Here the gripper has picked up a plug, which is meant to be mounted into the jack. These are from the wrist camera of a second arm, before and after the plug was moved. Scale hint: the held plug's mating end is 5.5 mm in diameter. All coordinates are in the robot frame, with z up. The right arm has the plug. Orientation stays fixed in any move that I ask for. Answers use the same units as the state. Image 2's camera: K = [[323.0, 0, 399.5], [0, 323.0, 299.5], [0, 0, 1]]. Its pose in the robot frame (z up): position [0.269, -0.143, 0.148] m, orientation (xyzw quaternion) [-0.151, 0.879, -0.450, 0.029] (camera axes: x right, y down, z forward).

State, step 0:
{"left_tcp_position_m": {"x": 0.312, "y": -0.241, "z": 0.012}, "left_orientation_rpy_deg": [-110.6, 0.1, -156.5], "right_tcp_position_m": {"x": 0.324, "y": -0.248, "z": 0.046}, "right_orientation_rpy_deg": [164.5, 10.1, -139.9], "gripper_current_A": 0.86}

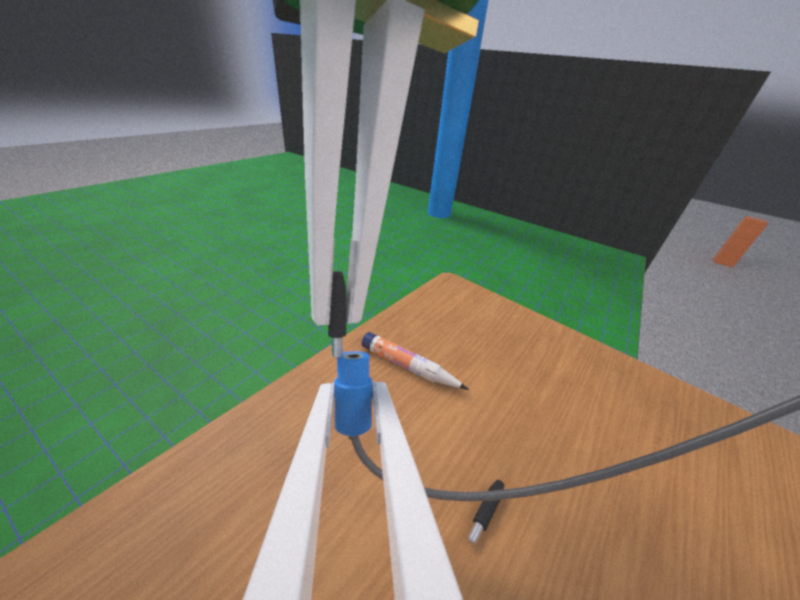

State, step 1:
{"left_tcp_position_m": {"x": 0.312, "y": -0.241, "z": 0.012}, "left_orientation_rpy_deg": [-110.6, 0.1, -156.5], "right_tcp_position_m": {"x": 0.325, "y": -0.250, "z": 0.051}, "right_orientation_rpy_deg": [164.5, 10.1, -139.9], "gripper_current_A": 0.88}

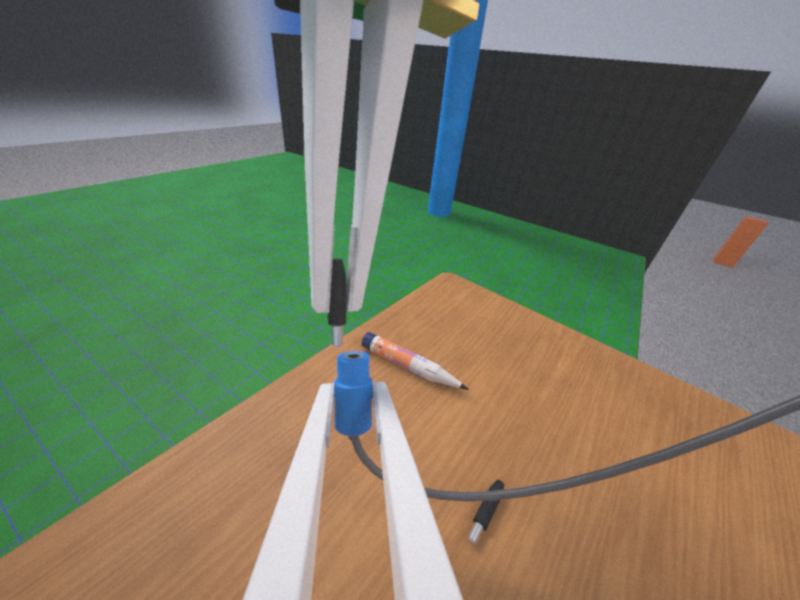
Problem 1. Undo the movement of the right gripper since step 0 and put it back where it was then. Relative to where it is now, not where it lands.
{"x": -0.001, "y": 0.002, "z": -0.005}
